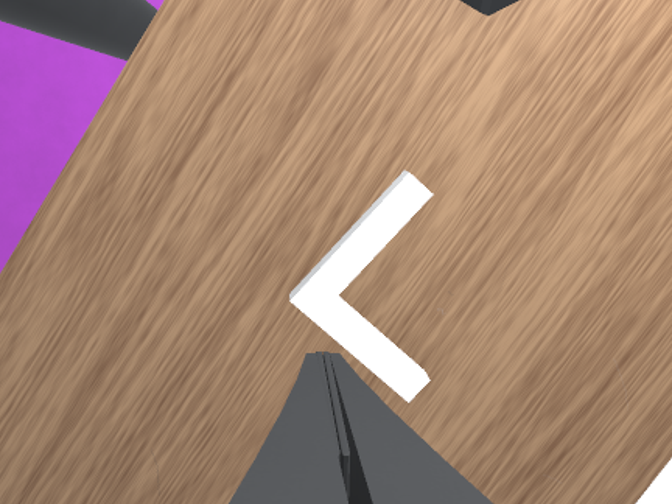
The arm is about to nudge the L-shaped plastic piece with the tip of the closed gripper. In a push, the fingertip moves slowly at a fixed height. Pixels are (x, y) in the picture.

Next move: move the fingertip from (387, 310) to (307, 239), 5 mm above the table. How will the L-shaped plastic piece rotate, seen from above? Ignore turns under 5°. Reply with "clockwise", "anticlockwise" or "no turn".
no turn
